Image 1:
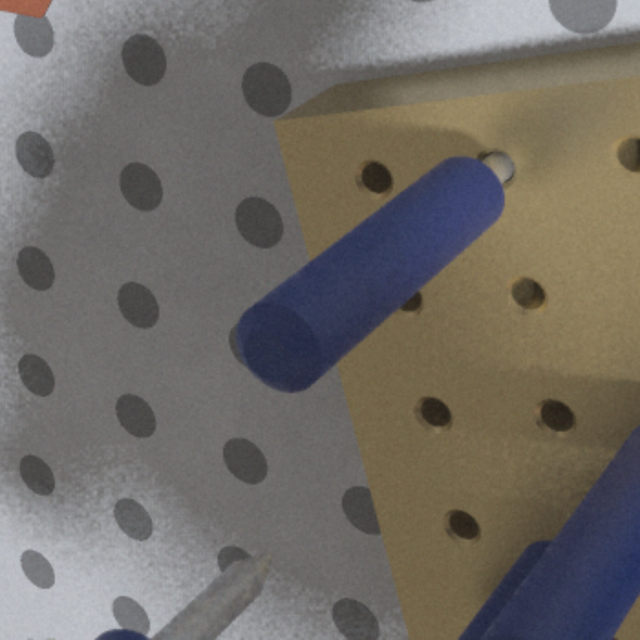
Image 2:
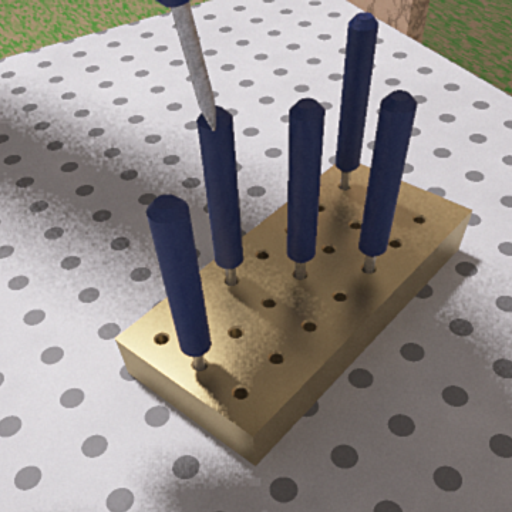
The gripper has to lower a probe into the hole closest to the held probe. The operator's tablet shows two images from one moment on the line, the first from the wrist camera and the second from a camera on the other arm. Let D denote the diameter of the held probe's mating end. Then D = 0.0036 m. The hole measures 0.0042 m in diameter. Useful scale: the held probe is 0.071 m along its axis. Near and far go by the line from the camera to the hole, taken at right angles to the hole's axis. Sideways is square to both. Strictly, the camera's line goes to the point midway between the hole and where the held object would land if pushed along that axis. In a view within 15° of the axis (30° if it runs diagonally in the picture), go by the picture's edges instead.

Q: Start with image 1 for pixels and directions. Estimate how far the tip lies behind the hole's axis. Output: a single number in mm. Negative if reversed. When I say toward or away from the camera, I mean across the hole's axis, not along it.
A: 0.0
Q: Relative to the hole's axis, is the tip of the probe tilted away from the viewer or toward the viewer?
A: away
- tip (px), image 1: x=270, y=555
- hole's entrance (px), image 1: x=526, y=295
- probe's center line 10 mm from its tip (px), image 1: x=222, y=602
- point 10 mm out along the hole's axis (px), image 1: x=494, y=328
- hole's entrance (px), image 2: x=235, y=332
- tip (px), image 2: x=214, y=130
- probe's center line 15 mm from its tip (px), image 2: x=192, y=52
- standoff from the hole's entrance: 63.0 mm
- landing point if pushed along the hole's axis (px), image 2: x=235, y=332
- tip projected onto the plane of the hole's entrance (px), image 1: x=526, y=295
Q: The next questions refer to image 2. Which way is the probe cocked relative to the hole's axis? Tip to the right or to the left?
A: right
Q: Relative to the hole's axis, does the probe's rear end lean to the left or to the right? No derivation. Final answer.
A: left
